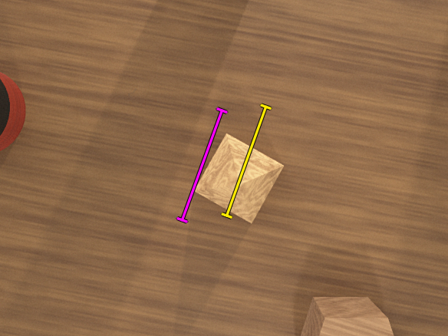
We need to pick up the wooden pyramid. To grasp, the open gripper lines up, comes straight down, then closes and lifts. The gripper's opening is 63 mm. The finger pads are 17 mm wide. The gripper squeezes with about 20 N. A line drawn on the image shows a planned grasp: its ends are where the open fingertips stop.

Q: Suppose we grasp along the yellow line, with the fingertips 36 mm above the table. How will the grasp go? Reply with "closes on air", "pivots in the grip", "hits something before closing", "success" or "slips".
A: success
